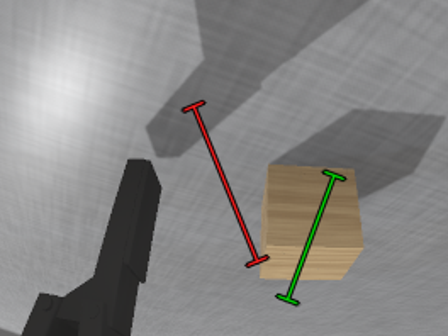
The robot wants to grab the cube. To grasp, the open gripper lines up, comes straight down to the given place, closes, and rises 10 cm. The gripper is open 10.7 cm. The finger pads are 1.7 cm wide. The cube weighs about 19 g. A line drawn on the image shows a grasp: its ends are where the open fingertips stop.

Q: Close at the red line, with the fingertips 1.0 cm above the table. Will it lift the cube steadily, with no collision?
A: No
